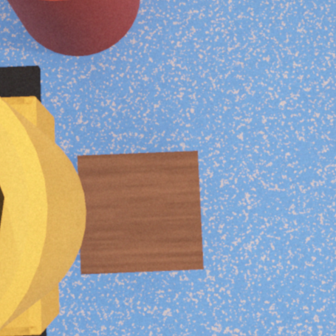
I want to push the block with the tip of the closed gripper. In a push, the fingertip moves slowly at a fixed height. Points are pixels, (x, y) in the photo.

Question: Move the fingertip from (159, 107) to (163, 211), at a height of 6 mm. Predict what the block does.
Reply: It slides, and turns clockwise by about 25° (seen from above).
